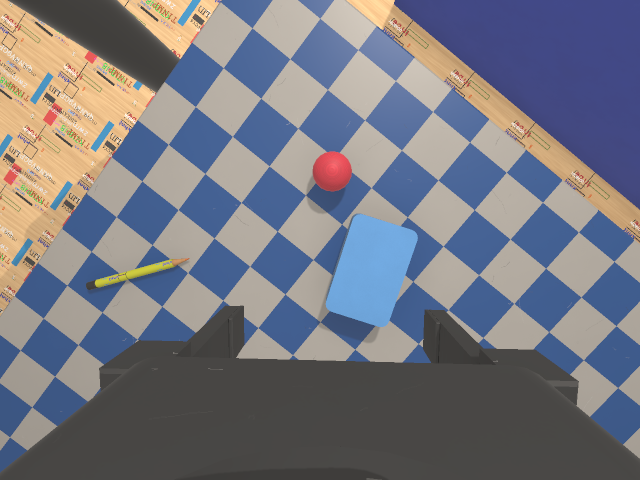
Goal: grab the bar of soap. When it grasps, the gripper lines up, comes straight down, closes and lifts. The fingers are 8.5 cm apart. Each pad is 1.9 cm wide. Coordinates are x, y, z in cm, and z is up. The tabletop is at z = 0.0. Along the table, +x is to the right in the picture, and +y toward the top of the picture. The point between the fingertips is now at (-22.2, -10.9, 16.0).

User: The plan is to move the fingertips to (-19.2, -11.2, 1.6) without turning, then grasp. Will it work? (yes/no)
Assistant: yes

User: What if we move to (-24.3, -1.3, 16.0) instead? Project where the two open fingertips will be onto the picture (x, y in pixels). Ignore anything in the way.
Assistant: (194, 119) and (382, 119)

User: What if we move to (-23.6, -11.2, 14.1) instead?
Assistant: (227, 318) and (387, 322)

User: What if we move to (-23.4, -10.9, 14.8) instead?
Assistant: (226, 316) and (392, 320)

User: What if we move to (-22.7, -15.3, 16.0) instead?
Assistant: (235, 411) and (409, 417)

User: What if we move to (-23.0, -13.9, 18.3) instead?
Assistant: (212, 413) and (414, 419)

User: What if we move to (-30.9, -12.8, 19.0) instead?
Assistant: (16, 391) and (221, 397)

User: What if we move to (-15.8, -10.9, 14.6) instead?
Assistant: (374, 317) and (545, 321)

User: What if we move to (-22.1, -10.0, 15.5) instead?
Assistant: (248, 304) and (424, 307)
